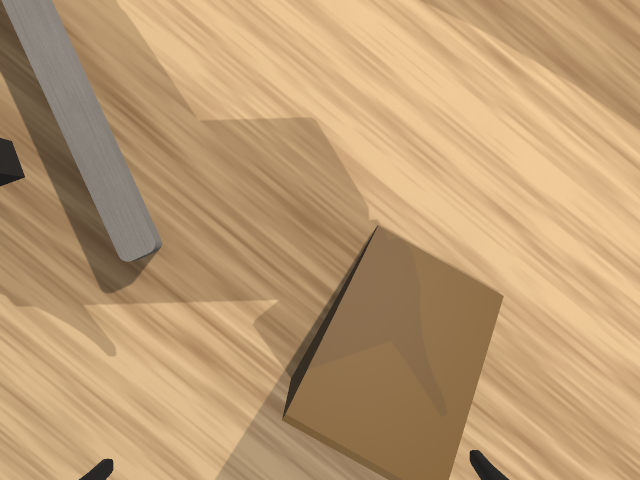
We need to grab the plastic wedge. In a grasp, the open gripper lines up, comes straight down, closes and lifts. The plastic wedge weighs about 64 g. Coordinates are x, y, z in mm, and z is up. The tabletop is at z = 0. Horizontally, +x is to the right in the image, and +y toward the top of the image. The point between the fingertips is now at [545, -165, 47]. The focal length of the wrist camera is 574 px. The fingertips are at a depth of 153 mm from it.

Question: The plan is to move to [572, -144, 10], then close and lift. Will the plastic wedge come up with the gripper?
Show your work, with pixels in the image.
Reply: Open fingertips: [236, 353] and [524, 346]
Their height above the table: 10 mm
Way in: clear.
The fingers overlap it by 27 mm from their tips.
Width at the pads: 56 mm
Once gripped, the pads press on it about 25° from head-on.
Weight: about 64 g
Center of mass: [387, 369], 6 mm horizontally from the middle of where it's gripped
The pads can hold that.
Answer: Yes
